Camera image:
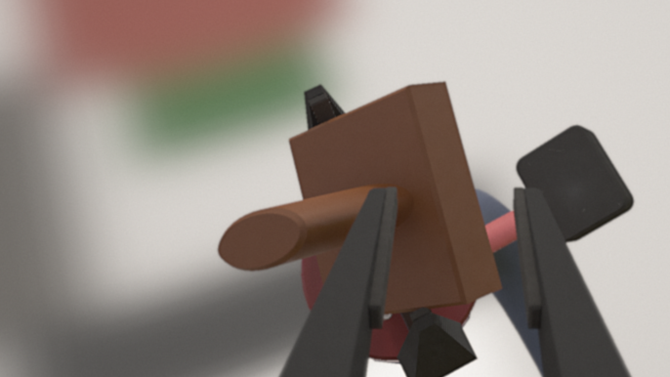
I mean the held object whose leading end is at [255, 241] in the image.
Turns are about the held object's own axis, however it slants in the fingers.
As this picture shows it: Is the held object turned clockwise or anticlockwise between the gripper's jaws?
Clockwise
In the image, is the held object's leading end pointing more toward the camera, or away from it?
Toward
